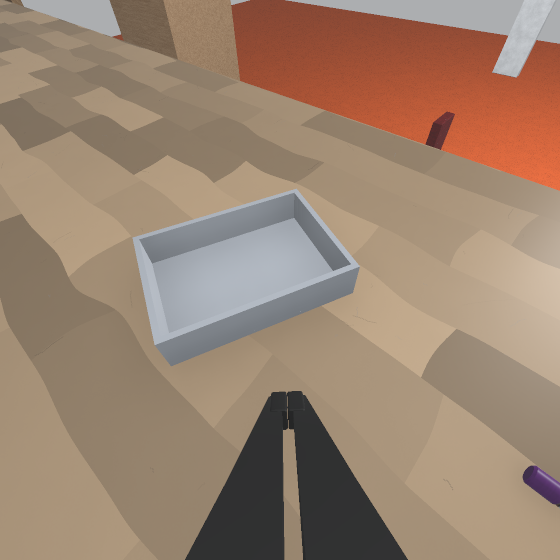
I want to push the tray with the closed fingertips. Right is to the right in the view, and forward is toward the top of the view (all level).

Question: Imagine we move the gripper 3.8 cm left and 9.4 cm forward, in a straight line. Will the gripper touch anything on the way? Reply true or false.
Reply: true
